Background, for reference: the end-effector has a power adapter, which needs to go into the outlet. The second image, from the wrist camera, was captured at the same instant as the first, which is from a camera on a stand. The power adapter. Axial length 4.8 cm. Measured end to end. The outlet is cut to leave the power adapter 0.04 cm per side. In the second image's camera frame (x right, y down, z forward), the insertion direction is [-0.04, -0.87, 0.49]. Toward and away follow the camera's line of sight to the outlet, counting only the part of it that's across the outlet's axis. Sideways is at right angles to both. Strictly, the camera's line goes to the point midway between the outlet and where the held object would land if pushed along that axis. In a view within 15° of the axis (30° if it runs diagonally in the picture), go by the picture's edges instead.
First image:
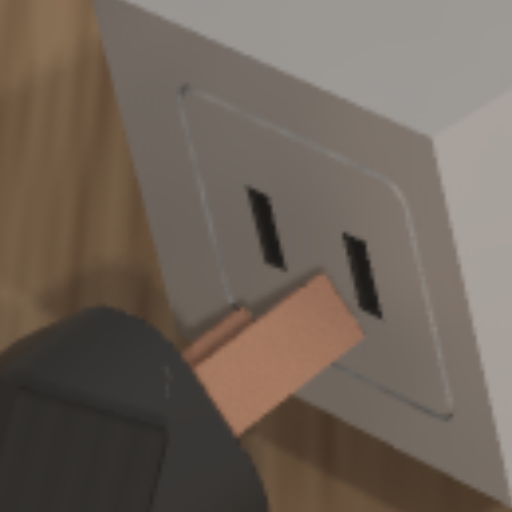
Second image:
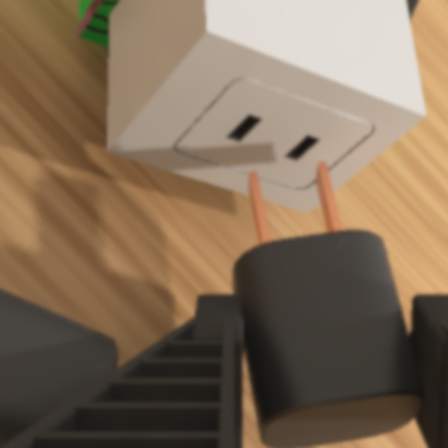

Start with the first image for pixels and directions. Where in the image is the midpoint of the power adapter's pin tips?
(302, 321)
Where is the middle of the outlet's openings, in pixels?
(313, 252)
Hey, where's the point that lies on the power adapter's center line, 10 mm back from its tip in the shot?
(217, 386)
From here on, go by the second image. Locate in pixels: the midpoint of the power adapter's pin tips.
(286, 174)
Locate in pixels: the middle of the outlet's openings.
(273, 138)
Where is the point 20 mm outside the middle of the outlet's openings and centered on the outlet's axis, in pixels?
(281, 231)
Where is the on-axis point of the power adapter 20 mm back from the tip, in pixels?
(307, 270)
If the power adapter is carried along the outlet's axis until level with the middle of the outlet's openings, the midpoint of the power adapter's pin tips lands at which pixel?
(284, 151)
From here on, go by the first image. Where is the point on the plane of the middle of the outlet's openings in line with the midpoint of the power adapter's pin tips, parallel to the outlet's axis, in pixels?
(350, 290)
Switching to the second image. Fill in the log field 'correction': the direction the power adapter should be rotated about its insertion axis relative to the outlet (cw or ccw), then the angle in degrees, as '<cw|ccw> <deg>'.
cw 32
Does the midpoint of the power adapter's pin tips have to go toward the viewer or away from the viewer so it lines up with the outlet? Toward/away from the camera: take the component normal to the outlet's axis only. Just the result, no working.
Toward
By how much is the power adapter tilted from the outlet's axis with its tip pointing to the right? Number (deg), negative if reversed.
-7
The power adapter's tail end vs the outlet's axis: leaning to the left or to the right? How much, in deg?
7° right
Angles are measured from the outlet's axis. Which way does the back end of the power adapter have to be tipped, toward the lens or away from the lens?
Toward the lens
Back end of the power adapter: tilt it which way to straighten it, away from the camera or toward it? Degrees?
Toward the camera, 4°
